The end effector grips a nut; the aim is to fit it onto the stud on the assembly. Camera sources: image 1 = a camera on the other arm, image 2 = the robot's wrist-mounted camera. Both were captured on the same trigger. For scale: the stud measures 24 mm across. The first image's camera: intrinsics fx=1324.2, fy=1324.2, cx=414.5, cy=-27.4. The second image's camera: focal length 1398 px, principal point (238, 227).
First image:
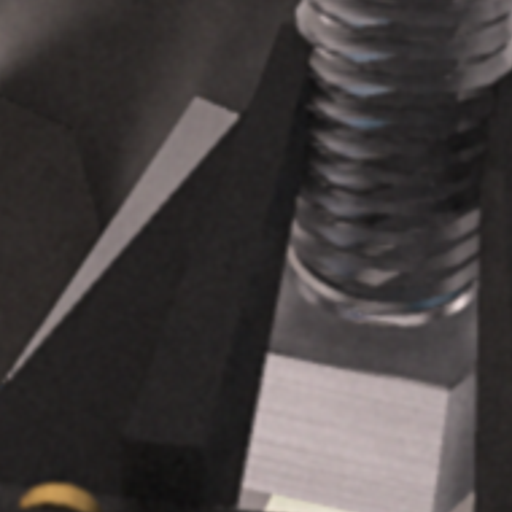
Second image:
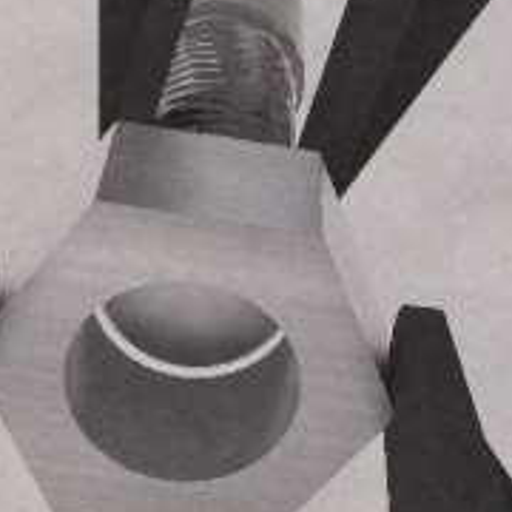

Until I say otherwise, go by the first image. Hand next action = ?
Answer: It's lined up and straight, so slide it straight on.
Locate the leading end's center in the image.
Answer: (383, 254)
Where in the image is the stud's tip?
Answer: (384, 253)
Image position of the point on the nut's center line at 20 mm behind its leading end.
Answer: (370, 383)
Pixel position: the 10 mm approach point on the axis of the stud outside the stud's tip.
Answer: (377, 320)
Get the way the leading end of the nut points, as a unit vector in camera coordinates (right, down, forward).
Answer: [0.09, -0.89, -0.45]
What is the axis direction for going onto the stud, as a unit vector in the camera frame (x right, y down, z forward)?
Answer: [0.09, -0.89, -0.44]
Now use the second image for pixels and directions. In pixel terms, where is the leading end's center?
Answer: (193, 288)
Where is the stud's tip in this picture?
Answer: (194, 286)
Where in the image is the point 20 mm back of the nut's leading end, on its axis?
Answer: (182, 383)
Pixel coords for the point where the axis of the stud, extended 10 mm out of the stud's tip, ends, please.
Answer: (189, 330)
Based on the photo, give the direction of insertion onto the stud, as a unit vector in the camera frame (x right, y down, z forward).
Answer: [0.03, -0.44, 0.90]
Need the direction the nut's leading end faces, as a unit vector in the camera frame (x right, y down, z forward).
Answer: [0.03, -0.45, 0.89]
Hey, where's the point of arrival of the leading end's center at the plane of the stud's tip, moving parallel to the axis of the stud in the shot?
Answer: (194, 287)
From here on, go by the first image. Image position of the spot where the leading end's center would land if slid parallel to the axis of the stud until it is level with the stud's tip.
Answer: (384, 253)
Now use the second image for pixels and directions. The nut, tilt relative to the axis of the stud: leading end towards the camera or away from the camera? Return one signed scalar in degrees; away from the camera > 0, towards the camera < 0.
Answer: 0
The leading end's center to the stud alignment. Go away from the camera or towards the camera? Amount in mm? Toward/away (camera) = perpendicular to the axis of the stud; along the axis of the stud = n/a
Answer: 0 mm
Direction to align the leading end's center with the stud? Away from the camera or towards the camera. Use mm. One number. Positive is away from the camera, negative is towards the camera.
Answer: 0
